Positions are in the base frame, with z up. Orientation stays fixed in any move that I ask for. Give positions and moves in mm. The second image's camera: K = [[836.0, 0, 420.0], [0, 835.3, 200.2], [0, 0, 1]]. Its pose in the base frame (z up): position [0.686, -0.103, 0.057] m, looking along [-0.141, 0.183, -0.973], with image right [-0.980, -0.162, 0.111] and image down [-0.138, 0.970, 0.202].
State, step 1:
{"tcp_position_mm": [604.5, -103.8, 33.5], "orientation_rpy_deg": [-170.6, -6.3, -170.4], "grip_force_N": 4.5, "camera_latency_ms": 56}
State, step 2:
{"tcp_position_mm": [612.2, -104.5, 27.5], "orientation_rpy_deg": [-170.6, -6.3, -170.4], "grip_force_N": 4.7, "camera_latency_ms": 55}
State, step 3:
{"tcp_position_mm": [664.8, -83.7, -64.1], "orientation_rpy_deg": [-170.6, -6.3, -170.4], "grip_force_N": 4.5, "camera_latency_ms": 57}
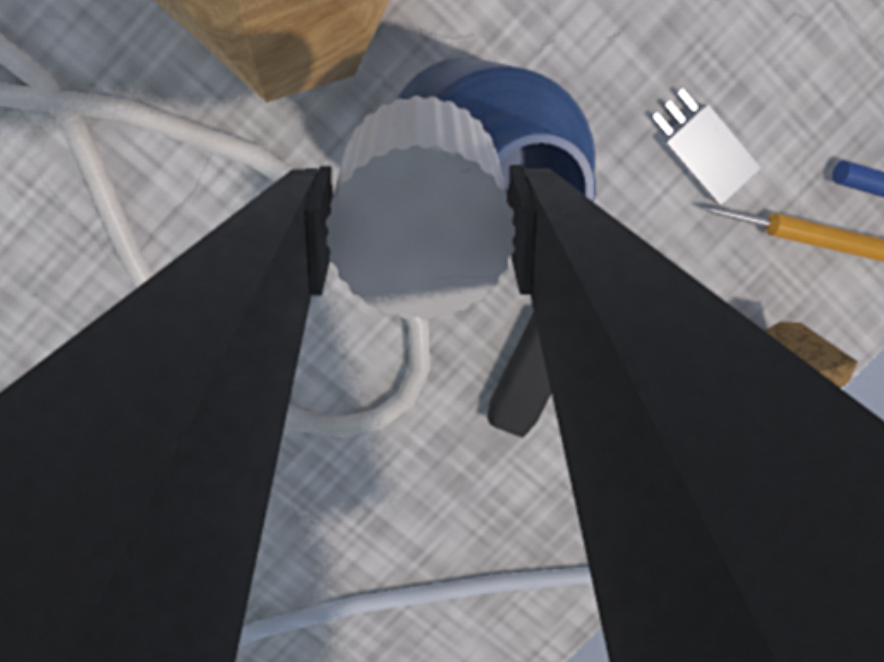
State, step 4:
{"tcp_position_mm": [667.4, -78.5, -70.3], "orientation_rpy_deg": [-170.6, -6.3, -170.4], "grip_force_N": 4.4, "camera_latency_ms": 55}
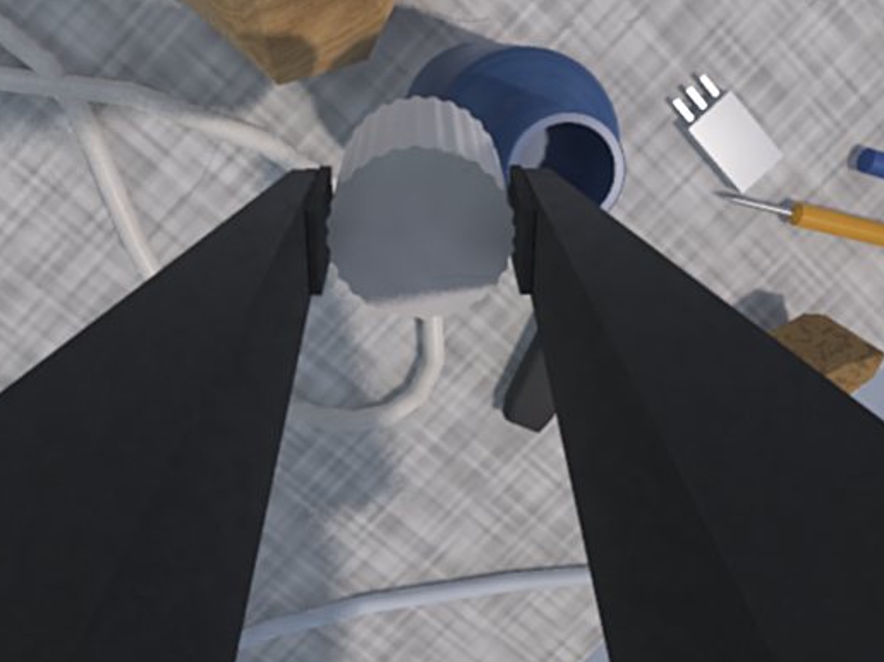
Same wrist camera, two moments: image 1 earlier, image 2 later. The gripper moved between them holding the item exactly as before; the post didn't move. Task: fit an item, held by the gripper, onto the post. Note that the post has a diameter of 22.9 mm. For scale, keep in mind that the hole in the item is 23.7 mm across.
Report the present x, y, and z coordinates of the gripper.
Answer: [667.4, -78.5, -70.3]
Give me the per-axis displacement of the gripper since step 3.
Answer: [2.6, 5.2, -6.2]
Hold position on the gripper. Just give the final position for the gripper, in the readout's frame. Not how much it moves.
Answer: [667.4, -78.5, -70.3]
